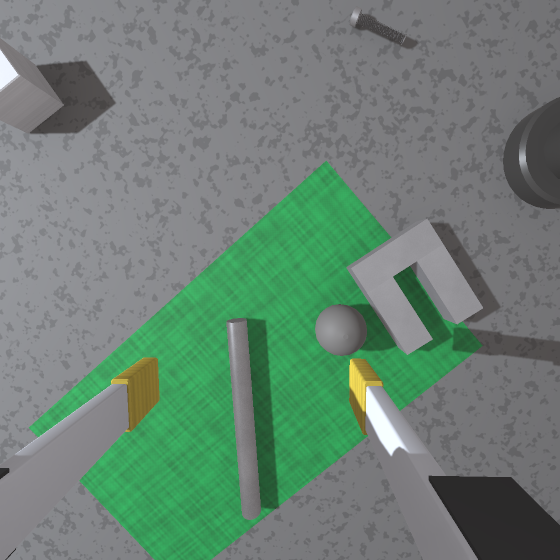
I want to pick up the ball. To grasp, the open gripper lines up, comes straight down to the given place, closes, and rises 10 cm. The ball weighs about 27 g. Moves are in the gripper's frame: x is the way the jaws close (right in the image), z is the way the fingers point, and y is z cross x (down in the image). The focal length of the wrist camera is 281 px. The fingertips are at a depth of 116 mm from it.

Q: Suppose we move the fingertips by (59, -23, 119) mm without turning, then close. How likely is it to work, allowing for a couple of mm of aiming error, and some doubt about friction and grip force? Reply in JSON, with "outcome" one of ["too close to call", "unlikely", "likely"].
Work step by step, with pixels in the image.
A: Open fingertips: (294, 290) and (391, 290)
Their height above the table: 33 mm
Way in: clear.
Between the pads: nothing. They close 9 mm to the side of it.
Answer: {"outcome": "unlikely"}
